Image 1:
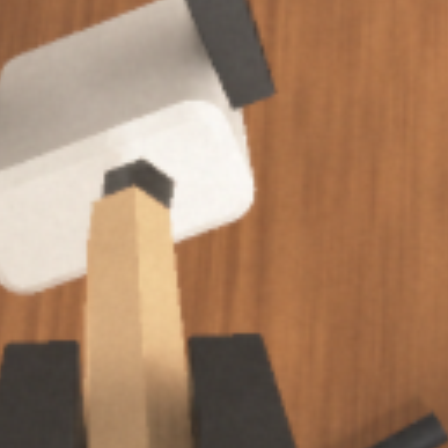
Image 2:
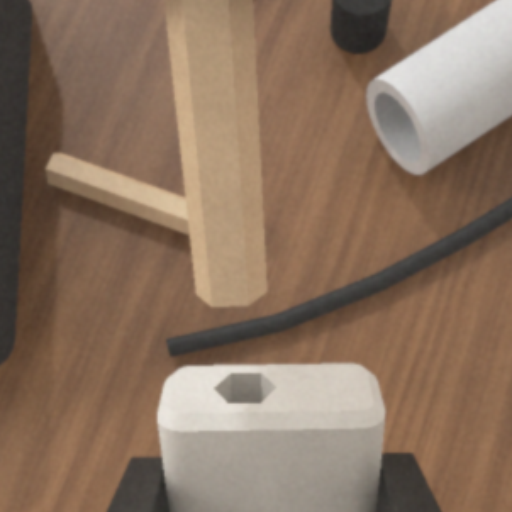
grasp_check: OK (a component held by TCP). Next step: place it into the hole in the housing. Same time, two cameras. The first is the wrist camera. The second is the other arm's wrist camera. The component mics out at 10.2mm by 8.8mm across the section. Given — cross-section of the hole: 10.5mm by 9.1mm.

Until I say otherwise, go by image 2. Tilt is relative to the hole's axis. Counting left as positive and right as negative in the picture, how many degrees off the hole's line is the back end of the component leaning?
2°

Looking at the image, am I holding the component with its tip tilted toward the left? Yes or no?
No

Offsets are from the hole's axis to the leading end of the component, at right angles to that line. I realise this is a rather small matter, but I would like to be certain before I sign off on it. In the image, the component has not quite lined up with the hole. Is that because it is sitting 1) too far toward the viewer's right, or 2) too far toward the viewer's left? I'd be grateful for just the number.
2

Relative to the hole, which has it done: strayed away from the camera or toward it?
toward

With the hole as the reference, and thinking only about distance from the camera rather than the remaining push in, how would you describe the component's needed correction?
Further from the camera
